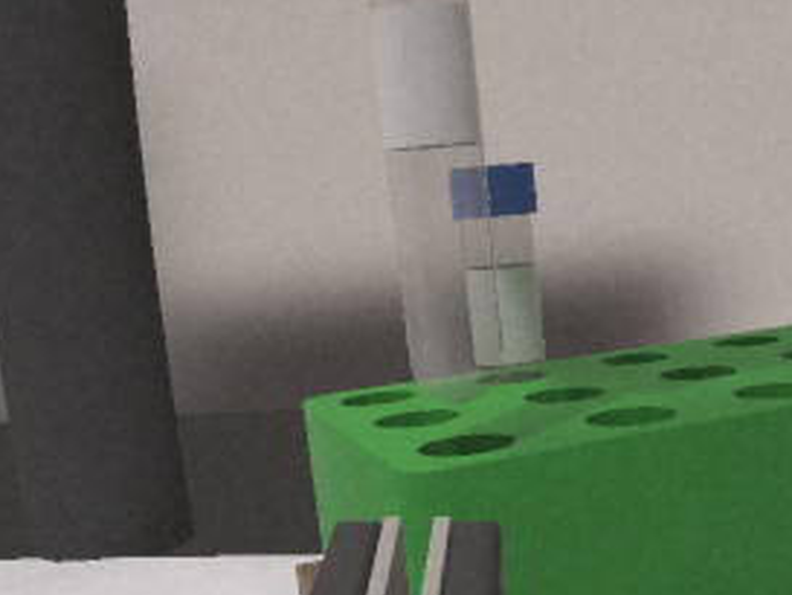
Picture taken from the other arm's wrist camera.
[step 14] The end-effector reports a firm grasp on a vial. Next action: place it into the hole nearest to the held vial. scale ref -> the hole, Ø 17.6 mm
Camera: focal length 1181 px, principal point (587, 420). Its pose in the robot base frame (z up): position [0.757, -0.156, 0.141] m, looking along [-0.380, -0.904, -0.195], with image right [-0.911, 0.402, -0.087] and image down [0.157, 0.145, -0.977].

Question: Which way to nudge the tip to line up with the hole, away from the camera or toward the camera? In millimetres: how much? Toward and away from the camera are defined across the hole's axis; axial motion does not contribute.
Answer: Unclear from this view: probably between 5.0 mm toward and 6.0 mm away. I'd look again from closer, or from another side.

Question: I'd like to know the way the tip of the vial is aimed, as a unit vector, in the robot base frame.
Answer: [0.00, -0.01, -1.00]

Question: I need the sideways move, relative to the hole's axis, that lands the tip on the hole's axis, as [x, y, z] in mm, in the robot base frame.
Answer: [0.0, 0.0, 0.0]

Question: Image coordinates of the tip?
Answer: (461, 401)

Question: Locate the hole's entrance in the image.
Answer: (466, 444)

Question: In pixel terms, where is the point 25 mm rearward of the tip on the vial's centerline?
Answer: (446, 258)

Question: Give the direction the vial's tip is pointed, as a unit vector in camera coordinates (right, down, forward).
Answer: [0.08, 0.98, 0.20]

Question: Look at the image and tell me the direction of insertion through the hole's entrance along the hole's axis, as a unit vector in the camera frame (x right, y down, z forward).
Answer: [0.09, 0.98, 0.20]

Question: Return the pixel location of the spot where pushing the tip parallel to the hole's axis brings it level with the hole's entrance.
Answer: (466, 444)

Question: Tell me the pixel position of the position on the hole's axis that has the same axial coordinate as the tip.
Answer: (461, 401)
